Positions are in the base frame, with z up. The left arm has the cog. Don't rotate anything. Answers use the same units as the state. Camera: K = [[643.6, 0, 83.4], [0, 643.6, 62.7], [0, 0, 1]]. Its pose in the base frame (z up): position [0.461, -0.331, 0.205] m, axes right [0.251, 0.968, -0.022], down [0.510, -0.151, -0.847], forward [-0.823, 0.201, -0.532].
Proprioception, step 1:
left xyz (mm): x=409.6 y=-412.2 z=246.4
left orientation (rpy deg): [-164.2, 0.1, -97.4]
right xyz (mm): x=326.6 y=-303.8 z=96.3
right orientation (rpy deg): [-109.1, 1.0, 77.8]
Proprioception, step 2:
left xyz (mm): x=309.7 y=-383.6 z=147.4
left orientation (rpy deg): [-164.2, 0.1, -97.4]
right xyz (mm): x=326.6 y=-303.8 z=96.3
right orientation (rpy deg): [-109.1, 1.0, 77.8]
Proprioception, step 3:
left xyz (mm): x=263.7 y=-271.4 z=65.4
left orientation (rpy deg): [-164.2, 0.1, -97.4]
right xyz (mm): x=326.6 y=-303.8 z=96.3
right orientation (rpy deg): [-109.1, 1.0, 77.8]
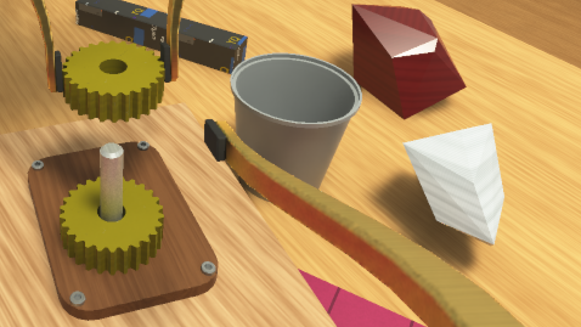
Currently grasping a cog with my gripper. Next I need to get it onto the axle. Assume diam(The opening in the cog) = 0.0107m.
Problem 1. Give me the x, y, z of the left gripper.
x=263.7 y=-271.4 z=65.4

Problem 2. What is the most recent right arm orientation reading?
[-109.1, 1.0, 77.8]

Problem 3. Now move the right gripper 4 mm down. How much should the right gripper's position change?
x=0.0 y=0.0 z=-4.0

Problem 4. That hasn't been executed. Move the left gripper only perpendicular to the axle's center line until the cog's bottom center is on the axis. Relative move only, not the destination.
x=30.5 y=-9.8 z=0.0
